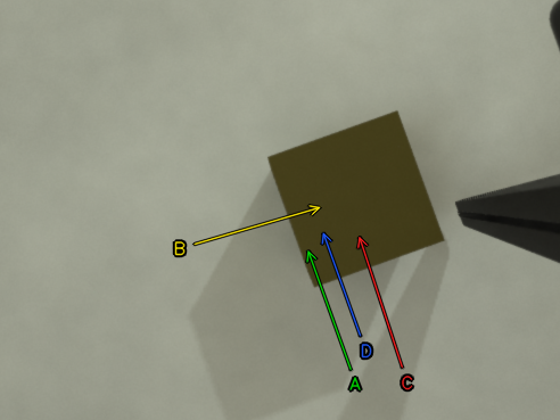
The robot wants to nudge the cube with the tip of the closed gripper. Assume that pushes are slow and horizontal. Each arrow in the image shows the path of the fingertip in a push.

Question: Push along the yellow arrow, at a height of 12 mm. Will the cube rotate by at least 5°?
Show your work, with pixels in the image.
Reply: The push goes from [194, 244] to [319, 207].
In the image, it goes mostly right.
The center of mass is at [347, 200]. Projected to the push's height, it's at [343, 201].
The push's line passes through the center of mass.
Pushing right, through the center of mass, slides it with almost no turn.
Answer: No
